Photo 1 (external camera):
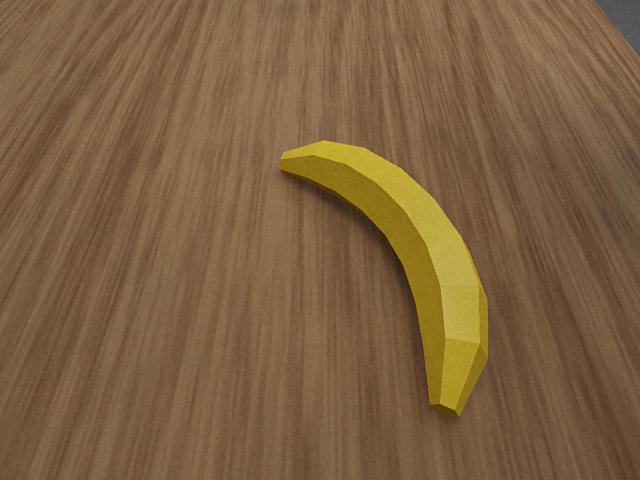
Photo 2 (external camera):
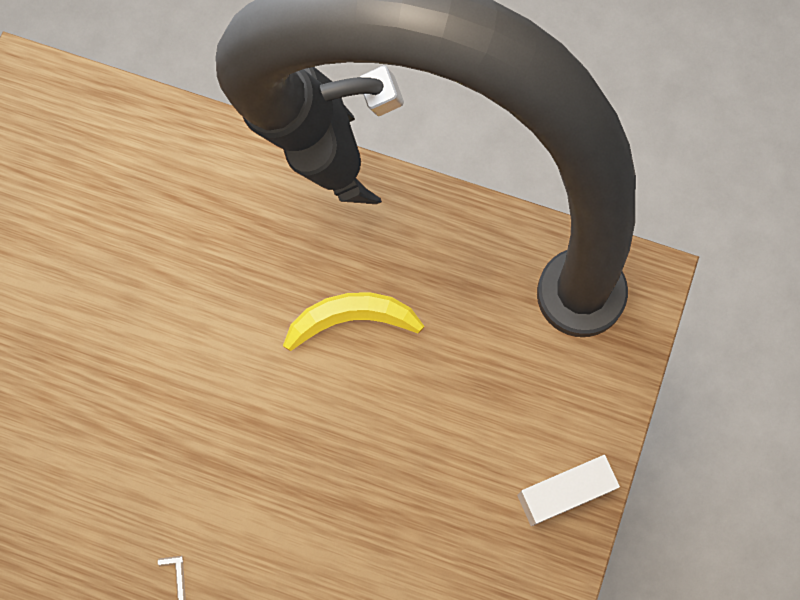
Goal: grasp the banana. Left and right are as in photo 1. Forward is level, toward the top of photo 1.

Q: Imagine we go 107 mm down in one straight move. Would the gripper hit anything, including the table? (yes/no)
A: no
